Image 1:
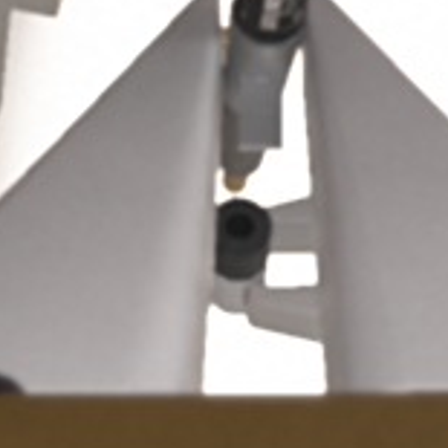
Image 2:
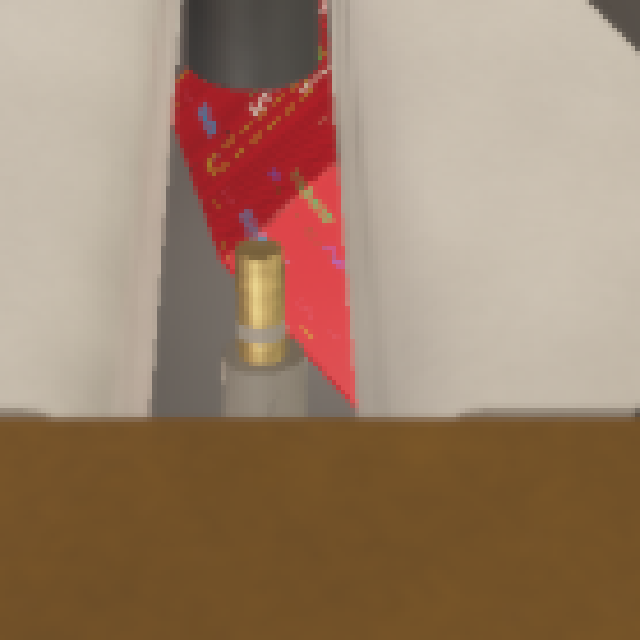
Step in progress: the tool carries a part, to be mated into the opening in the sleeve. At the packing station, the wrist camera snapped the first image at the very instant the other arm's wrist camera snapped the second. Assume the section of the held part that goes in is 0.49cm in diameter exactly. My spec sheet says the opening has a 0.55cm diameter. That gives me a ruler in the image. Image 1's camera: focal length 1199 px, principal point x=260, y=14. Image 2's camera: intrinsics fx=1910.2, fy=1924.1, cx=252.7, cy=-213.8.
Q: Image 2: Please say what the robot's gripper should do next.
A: Swing the part's back end 2° to the left and 4° away from the viewer, pivoting on its tip. Move the part 1 mm to the left and 1 mm toward the viewer. Then guide it straight in.
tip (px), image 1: x=234, y=182
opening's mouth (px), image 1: x=239, y=226
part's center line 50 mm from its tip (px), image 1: x=264, y=35
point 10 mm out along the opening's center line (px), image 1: x=240, y=203
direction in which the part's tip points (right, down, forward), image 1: [-0.10, 0.52, 0.85]
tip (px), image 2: x=259, y=248
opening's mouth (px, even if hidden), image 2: x=253, y=64
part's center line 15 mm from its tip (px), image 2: x=264, y=388
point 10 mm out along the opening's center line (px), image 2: x=253, y=161
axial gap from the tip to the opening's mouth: 20 mm
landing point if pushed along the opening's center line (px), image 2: x=259, y=58
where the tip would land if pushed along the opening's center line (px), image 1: x=232, y=228
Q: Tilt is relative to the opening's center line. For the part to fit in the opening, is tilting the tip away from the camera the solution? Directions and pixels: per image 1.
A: No
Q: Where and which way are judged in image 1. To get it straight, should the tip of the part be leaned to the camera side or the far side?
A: Lean it 2° to the camera side.
